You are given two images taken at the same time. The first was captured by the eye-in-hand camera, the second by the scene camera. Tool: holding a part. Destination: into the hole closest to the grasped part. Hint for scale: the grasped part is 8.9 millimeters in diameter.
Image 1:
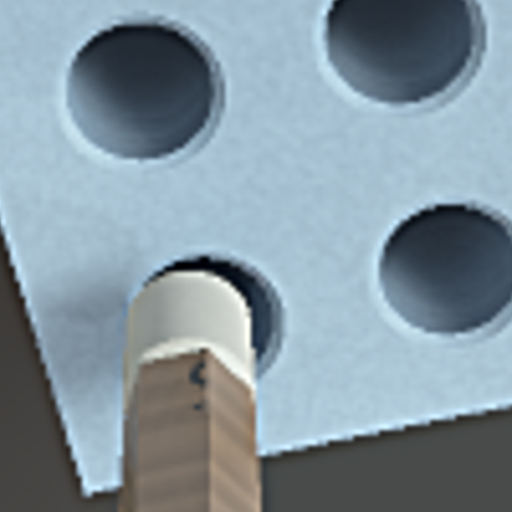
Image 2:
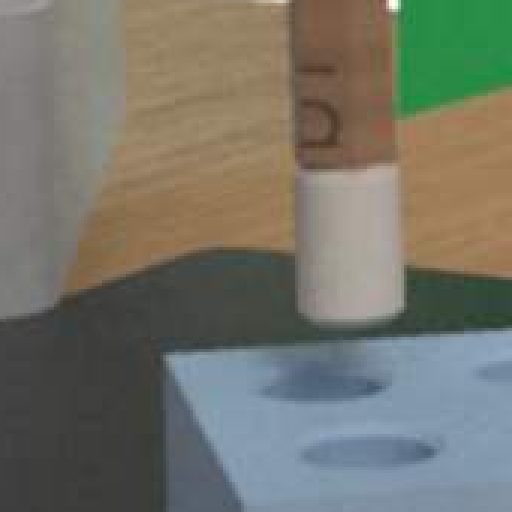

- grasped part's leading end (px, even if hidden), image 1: (188, 321)
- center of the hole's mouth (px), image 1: (203, 326)
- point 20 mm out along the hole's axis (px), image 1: (201, 442)
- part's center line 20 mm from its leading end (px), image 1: (188, 449)
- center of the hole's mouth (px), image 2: (321, 381)
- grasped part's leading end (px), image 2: (351, 318)
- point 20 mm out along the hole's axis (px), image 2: (317, 149)
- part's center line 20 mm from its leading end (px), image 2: (341, 86)
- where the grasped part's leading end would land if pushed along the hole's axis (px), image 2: (352, 378)
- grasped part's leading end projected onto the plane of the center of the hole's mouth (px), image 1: (188, 294)
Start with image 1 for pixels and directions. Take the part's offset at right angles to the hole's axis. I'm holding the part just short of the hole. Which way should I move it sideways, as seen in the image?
Right.
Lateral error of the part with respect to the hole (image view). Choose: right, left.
Left
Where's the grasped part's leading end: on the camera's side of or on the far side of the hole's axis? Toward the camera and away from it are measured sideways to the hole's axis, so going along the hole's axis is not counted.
camera's side
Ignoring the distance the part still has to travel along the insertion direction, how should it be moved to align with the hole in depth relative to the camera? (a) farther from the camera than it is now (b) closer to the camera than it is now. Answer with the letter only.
a
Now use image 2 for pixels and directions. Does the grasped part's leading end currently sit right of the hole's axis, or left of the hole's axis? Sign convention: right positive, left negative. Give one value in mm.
2.6
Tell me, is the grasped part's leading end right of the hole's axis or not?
yes
